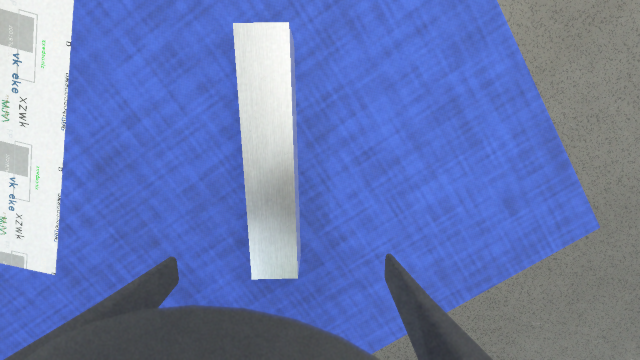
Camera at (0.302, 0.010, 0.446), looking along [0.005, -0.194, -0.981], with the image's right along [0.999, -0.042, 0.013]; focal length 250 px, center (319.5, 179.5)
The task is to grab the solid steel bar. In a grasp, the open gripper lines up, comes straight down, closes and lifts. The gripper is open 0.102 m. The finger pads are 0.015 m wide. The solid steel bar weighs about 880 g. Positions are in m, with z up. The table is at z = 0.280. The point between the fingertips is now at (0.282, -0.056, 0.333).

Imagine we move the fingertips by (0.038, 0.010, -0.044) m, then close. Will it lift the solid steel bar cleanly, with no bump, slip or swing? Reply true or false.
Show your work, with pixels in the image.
Open fingertips: (270, 216) and (424, 214)
Their height above the table: 0.009 m
Way in: a finger hits the solid steel bar at (262, 217).
Answer: false
